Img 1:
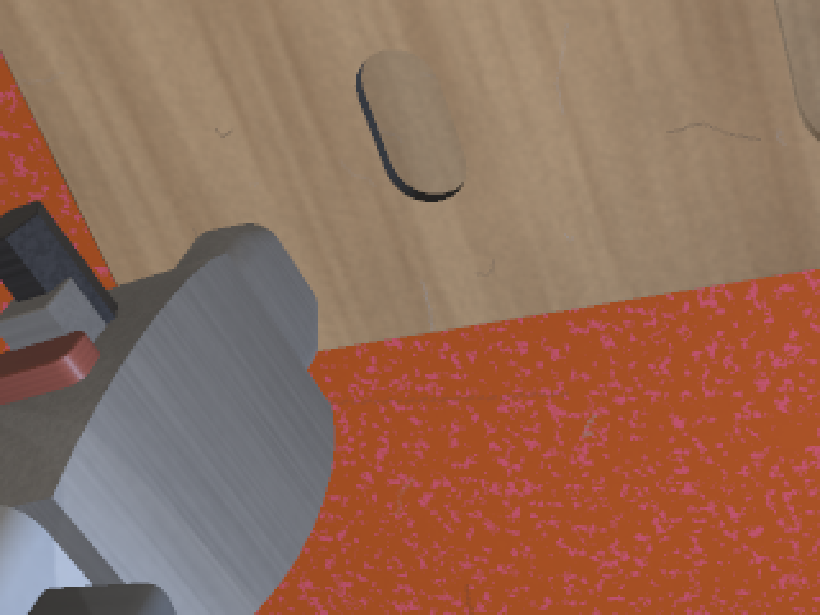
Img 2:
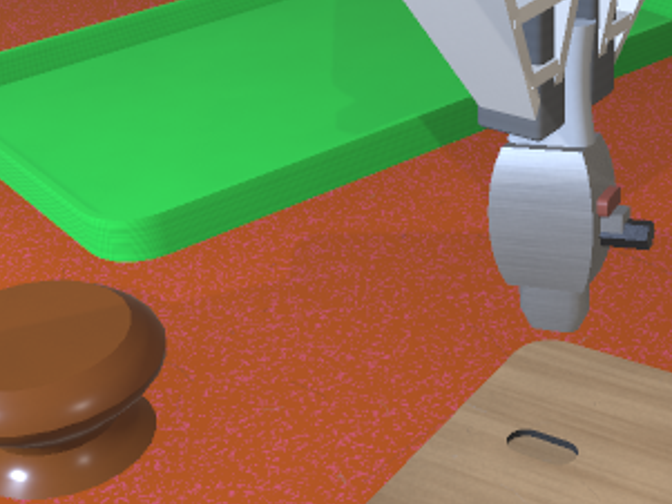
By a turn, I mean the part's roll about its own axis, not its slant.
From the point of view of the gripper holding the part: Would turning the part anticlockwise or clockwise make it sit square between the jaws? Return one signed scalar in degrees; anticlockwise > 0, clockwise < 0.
-14.0
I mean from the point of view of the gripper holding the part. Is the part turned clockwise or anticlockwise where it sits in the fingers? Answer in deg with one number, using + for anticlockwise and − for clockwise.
14.0
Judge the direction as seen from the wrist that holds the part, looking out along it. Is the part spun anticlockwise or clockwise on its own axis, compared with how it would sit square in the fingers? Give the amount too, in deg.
Anticlockwise, 14.0°
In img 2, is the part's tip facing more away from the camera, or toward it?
Away
